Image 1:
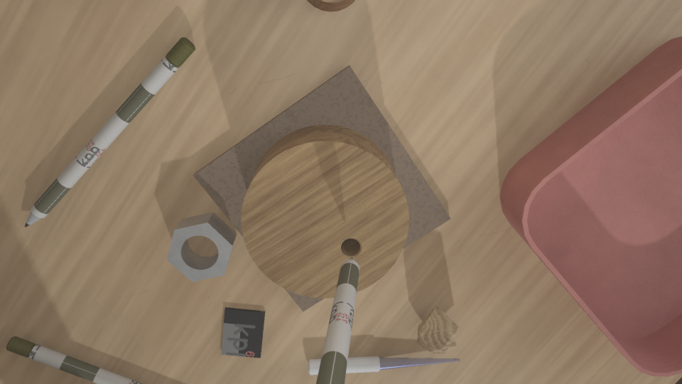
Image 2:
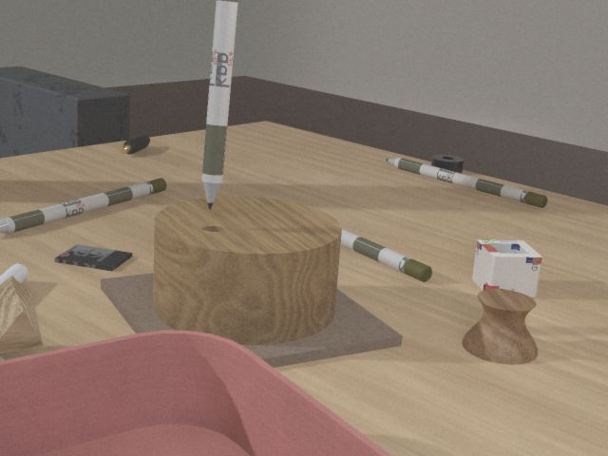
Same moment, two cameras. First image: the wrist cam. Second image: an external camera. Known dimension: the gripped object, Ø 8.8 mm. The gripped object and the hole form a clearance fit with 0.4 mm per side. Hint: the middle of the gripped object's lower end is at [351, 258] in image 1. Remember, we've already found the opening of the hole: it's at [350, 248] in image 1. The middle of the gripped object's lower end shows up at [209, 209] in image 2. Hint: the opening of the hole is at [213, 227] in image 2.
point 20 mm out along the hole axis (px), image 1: [352, 265]
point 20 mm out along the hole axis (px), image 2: [215, 182]
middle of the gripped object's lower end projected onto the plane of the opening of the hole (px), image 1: [351, 251]

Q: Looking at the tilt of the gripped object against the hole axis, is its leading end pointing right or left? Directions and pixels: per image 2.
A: left
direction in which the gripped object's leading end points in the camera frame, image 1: [0.09, -0.29, 0.95]
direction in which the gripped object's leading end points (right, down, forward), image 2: [-0.10, 0.98, 0.18]

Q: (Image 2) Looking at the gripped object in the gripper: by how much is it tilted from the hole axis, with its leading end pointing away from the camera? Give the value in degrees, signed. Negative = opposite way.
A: -7
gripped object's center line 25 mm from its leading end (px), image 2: [214, 150]
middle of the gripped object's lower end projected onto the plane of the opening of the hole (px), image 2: [209, 227]
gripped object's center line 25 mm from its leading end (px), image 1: [348, 281]
